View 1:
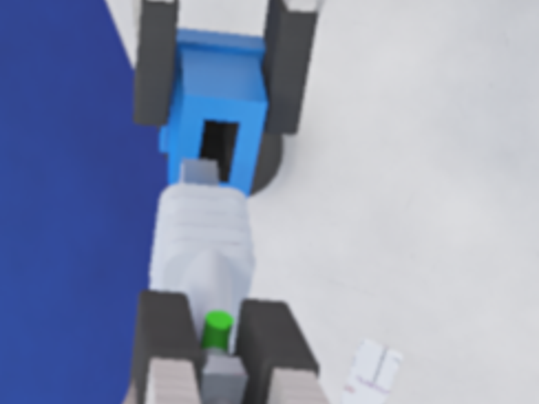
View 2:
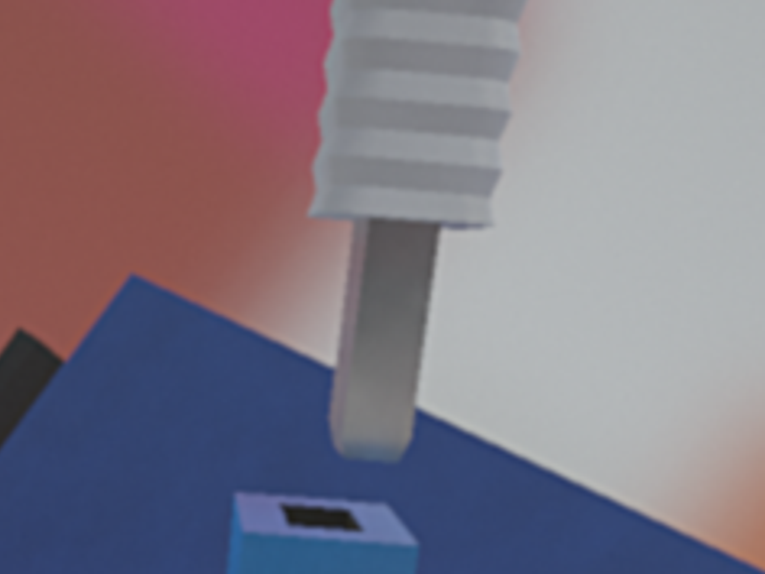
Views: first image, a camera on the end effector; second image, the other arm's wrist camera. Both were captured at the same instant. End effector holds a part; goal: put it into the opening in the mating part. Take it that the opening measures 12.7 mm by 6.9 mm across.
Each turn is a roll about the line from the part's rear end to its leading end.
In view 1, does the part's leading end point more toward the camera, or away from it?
Away
